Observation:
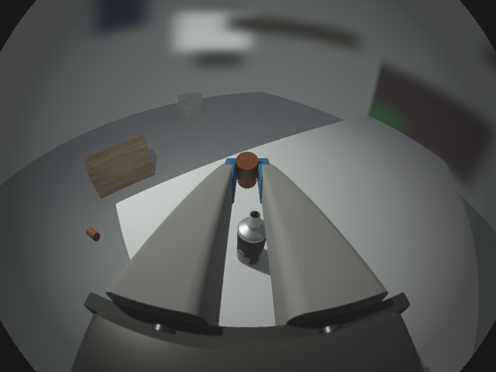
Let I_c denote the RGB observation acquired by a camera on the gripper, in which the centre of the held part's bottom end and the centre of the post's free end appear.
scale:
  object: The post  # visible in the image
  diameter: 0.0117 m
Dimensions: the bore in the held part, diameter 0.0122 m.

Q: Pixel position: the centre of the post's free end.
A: [255, 214]
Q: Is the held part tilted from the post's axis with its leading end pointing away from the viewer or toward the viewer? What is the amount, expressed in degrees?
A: Away, 21°
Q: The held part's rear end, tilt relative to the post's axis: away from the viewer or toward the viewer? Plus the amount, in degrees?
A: Toward, 21°
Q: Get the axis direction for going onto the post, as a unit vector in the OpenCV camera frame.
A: [-0.06, 0.76, 0.64]
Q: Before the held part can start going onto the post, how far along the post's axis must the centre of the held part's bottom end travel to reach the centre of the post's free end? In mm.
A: 44.5 mm
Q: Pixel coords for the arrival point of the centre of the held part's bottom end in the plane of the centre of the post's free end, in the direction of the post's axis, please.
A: [244, 214]
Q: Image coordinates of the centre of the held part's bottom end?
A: [247, 180]
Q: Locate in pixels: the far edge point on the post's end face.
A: [255, 210]
